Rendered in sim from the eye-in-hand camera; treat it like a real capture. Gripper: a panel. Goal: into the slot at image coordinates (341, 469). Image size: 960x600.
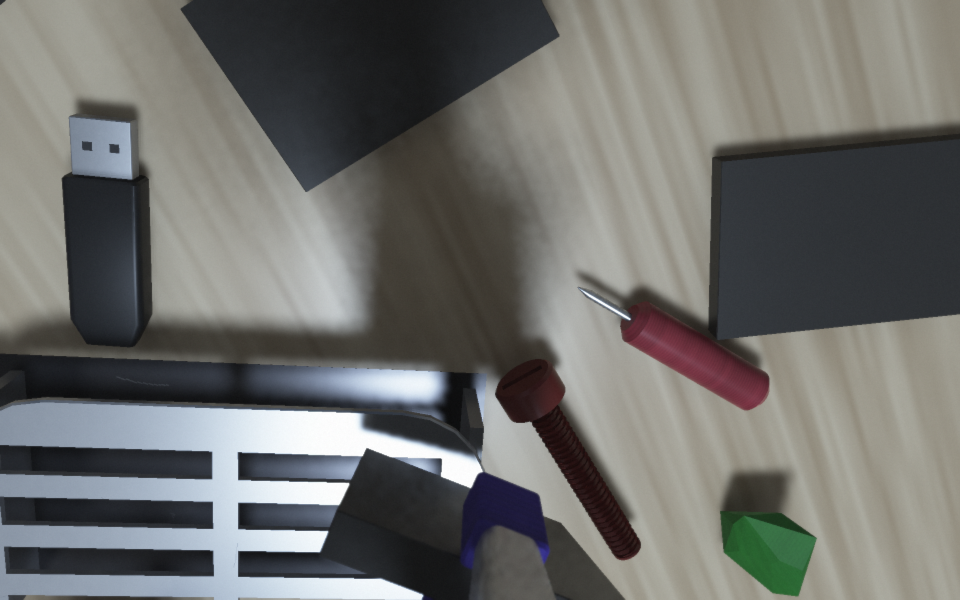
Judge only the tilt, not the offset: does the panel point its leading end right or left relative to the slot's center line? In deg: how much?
Right, 1°
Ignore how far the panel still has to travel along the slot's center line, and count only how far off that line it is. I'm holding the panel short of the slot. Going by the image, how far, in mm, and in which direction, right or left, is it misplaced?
24.3 mm, right
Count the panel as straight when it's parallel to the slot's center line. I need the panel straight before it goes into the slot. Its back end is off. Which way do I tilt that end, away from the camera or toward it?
Away from the camera.
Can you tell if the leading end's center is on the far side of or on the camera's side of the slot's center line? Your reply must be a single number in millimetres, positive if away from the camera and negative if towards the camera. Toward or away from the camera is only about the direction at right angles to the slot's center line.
0.5
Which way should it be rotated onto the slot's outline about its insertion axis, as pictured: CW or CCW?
CCW
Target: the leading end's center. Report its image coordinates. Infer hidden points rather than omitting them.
(458, 499)
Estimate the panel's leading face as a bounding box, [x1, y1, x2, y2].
[355, 447, 560, 550]
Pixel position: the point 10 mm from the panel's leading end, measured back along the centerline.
(461, 509)
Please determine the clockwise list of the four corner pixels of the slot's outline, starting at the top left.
(237, 452), (442, 458), (440, 485), (237, 480)
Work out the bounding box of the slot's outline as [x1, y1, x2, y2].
[237, 452, 442, 485]
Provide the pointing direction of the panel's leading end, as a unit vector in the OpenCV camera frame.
[-0.08, 0.06, 0.99]
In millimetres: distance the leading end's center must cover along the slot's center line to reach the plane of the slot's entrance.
11.6 mm
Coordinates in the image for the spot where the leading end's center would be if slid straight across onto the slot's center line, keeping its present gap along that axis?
(336, 496)
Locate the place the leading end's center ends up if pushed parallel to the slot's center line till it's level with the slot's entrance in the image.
(455, 472)
